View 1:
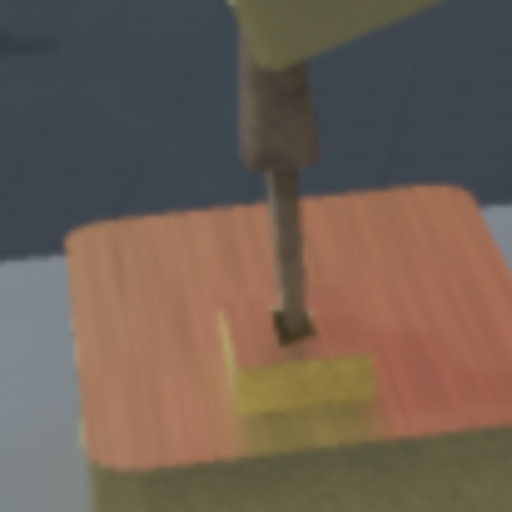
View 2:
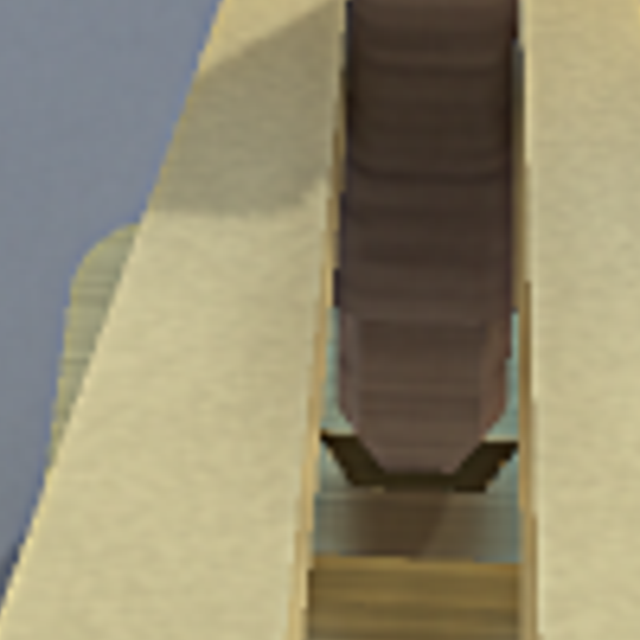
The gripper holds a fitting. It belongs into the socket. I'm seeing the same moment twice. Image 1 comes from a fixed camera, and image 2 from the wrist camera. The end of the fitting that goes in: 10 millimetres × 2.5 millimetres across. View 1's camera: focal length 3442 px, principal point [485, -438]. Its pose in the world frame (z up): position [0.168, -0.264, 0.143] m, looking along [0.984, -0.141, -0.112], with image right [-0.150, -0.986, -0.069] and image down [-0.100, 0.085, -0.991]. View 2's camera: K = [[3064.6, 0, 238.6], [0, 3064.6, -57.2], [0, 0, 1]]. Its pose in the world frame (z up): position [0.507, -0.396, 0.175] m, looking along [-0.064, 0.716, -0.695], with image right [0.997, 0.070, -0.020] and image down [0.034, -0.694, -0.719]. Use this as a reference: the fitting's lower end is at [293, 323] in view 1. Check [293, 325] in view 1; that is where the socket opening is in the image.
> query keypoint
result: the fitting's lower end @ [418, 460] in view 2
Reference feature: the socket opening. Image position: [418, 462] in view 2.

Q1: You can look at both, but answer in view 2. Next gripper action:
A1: It's lined up and straight, so slide it straight in.
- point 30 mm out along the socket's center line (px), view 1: [271, 34]
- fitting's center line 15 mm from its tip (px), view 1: [282, 178]
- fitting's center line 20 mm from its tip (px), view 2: [426, 237]
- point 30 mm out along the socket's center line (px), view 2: [430, 113]
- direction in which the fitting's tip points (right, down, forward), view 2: [0.02, 0.72, 0.69]
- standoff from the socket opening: 0 mm
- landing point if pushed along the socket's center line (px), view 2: [418, 462]
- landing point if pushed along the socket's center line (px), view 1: [293, 325]
